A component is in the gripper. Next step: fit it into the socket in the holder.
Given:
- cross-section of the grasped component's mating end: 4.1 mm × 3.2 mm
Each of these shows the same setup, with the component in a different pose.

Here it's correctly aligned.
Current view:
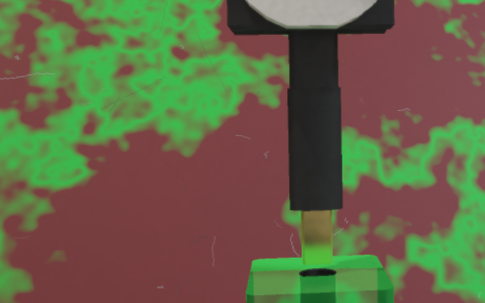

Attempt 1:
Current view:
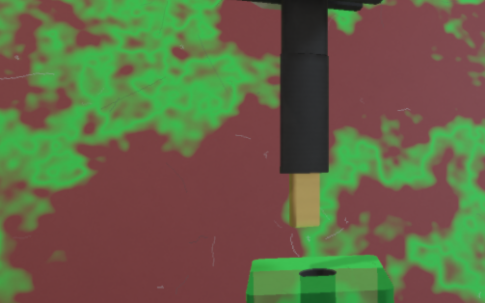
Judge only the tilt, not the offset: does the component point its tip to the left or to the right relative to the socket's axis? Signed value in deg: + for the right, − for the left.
-1

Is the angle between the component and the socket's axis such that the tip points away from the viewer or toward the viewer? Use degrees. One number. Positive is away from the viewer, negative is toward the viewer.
-3

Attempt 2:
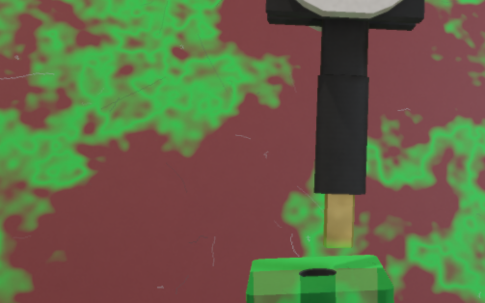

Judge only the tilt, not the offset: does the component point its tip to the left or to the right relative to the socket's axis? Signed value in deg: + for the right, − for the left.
-3

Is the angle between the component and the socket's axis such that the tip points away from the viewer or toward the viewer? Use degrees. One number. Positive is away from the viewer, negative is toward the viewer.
-4

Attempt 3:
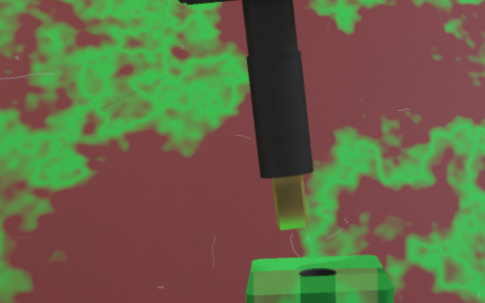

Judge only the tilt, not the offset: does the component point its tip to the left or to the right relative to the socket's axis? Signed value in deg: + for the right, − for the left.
+5

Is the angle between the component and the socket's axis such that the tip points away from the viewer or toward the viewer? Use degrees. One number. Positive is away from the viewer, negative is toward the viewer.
+6

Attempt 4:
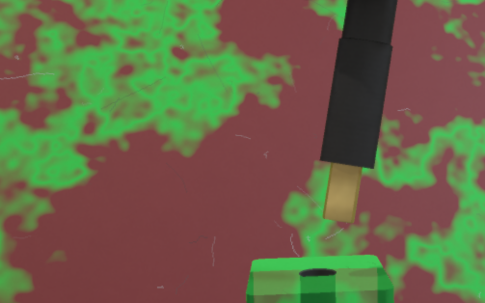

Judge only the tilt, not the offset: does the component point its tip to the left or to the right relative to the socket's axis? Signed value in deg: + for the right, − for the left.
-10

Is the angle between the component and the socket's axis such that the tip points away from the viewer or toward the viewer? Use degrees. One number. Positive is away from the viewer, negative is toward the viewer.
-5
